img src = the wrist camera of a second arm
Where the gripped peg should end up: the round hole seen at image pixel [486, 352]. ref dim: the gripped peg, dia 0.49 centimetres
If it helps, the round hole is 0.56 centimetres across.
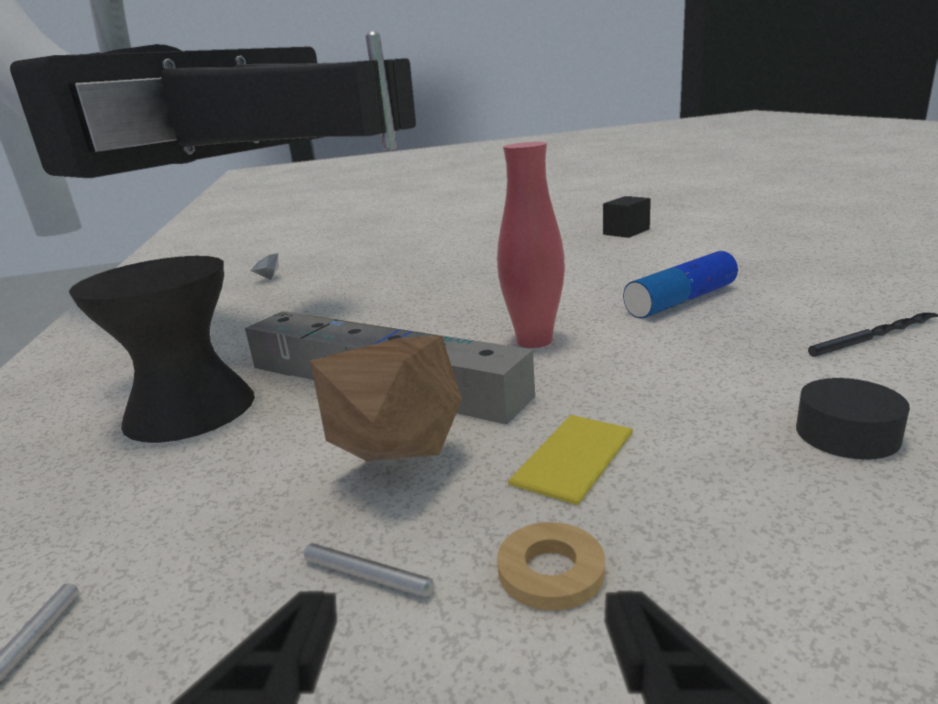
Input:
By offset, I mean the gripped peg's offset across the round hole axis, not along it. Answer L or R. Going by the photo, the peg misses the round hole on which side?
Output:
L
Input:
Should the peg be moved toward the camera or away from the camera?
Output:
toward the camera
